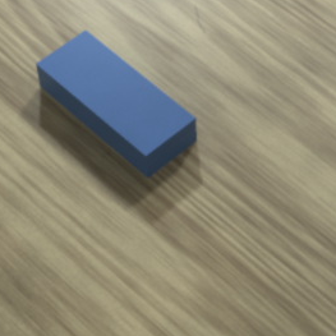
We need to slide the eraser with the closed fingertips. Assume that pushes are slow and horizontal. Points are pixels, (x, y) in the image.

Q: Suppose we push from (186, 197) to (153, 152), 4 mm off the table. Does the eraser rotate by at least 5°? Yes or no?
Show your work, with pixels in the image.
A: In the image, it goes mostly up.
The center of mass is at (115, 102).
The push's line passes through the center of mass.
Pushing up, through the center of mass, slides it with almost no turn.
Answer: No
